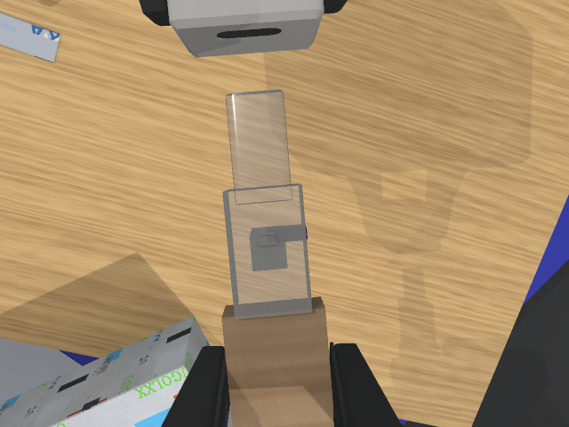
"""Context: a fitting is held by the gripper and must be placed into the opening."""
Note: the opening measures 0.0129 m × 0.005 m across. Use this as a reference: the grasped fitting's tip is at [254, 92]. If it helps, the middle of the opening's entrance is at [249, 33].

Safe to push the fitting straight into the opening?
Yes. It's lined up and straight, so guide it straight in.
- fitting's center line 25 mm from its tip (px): [265, 217]
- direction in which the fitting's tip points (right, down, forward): [-0.09, -0.99, -0.09]
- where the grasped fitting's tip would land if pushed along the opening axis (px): [249, 33]
